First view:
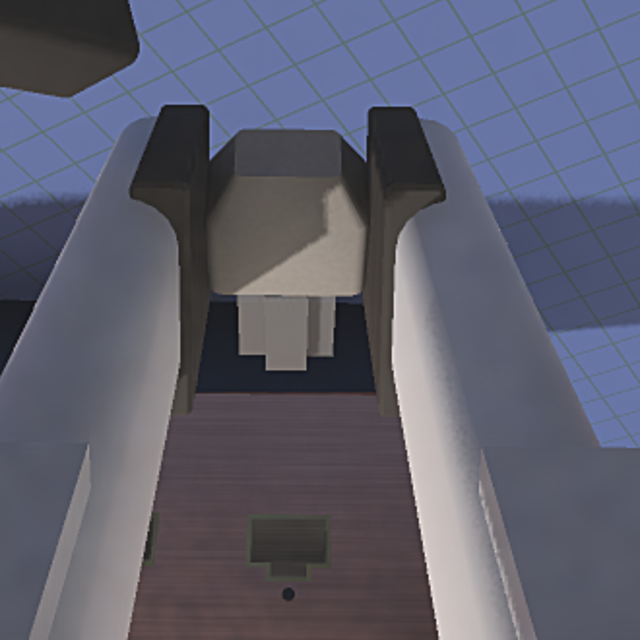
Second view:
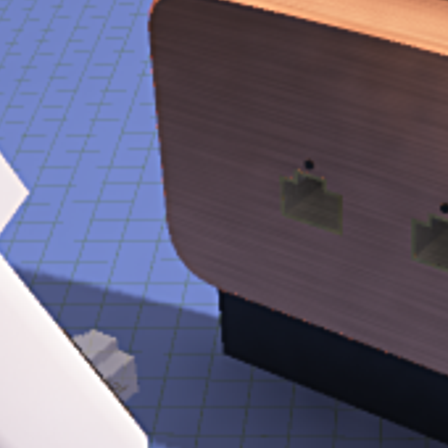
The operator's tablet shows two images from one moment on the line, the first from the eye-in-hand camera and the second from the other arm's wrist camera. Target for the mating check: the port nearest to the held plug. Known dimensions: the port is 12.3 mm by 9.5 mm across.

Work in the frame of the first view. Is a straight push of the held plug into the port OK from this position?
No. Move the held plug 0.7 mm right and 0.8 mm away from the camera. Then guide it straight in.

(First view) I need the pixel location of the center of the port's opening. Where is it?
(288, 540)

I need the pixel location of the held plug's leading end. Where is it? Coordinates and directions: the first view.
(286, 334)

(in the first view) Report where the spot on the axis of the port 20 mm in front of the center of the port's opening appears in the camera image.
(289, 477)

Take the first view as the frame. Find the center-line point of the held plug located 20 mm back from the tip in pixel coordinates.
(287, 231)

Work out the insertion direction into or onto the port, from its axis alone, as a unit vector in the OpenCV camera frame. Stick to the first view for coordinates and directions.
[-0.01, 0.76, 0.65]

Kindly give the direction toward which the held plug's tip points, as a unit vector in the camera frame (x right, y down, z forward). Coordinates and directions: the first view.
[-0.01, 0.76, 0.65]

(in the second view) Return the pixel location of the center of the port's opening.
(311, 205)

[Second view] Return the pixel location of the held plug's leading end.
(109, 361)

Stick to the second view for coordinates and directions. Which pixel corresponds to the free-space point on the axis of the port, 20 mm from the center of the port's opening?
(245, 255)

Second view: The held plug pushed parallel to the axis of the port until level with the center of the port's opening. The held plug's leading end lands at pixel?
(314, 202)

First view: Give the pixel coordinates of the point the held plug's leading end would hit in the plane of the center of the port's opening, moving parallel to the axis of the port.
(284, 545)

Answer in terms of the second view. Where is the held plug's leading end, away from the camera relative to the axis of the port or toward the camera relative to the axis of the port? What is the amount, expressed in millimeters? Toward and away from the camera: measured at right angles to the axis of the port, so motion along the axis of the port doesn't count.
toward, 1.0 mm
